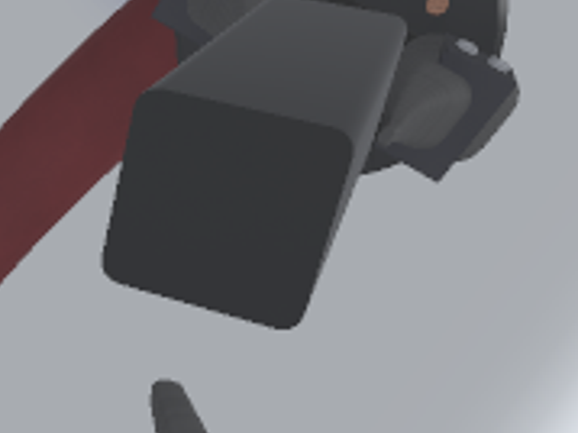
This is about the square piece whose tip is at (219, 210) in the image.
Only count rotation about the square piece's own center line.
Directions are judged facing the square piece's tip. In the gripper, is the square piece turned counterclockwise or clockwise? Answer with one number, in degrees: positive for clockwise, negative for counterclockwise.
-18.8
